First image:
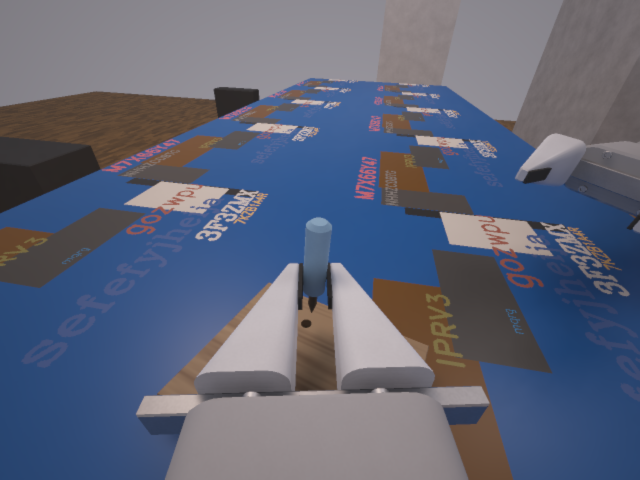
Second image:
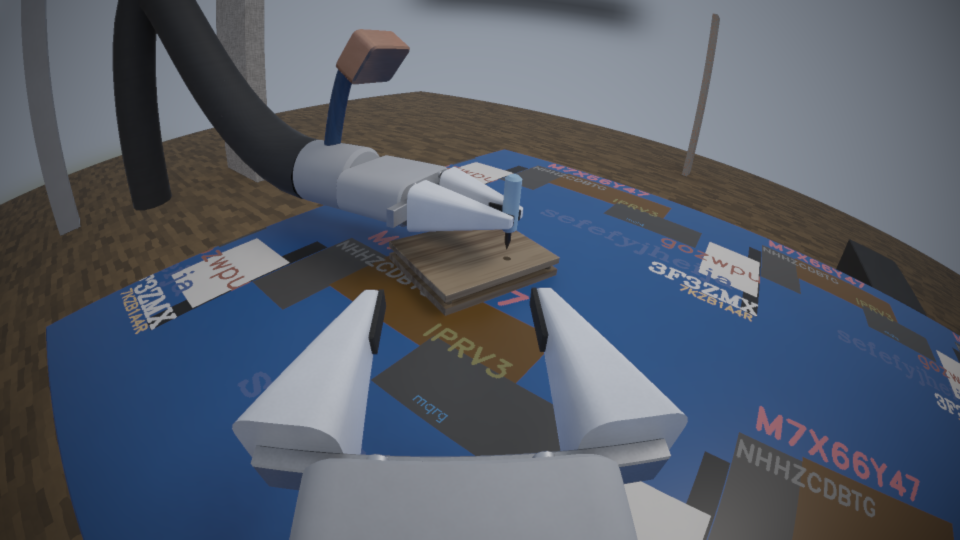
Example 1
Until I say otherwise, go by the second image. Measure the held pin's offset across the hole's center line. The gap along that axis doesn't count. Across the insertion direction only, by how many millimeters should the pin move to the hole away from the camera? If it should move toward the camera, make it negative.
+2.6 mm
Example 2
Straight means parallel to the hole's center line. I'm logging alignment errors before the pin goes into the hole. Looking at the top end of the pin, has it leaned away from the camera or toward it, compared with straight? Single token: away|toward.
toward
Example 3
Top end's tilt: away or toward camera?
toward
